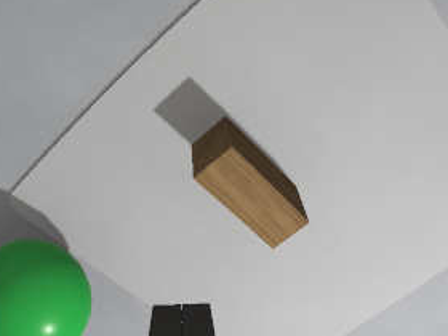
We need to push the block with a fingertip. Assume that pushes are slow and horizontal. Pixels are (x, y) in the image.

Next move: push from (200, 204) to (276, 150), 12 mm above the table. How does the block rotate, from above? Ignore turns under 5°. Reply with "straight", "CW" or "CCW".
CW
